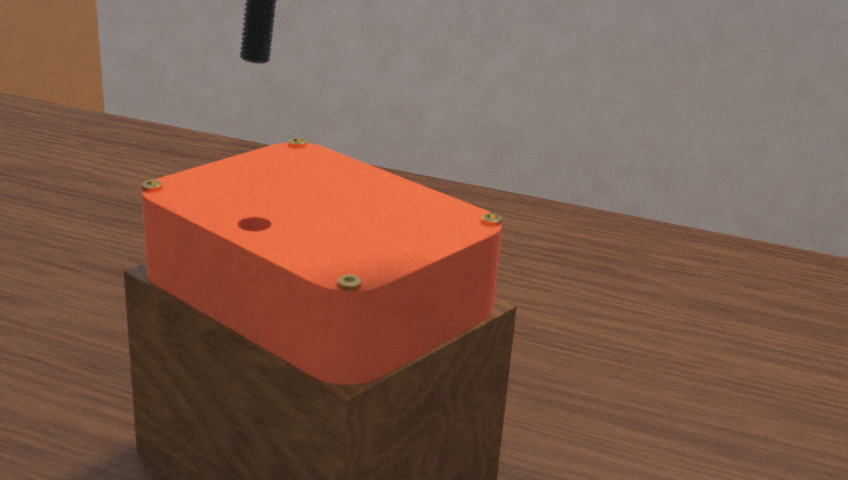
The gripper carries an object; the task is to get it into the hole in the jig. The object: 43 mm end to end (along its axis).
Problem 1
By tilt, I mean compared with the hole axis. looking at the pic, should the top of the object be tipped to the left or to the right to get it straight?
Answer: left

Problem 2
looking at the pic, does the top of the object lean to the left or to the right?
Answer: right

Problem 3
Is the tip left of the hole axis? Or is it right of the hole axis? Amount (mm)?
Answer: right, 0.6 mm

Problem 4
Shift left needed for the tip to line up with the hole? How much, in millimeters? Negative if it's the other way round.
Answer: 0.6

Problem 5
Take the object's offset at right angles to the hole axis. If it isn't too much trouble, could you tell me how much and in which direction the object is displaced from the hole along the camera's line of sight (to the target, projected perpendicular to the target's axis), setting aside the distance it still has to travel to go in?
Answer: 7.2 mm away from the camera

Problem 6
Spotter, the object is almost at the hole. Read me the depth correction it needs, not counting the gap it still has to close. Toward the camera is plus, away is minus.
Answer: +7.2 mm

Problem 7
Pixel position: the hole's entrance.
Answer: (254, 224)

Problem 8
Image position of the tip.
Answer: (254, 58)

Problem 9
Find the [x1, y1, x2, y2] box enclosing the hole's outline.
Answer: [237, 217, 271, 231]

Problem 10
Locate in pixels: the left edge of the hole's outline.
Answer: (237, 224)

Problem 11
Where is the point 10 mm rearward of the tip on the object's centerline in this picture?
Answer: (258, 21)

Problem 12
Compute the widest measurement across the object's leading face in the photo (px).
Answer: 30 px

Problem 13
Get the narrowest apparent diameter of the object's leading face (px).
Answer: 9 px

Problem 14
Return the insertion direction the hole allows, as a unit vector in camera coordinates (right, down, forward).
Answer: [-0.06, 0.90, 0.43]

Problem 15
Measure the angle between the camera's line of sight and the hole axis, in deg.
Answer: 65°

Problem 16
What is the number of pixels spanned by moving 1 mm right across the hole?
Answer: 3.7

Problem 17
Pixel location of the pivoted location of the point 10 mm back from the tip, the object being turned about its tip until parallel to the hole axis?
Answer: (254, 20)

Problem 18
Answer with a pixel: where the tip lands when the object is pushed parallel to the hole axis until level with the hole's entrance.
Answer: (256, 213)
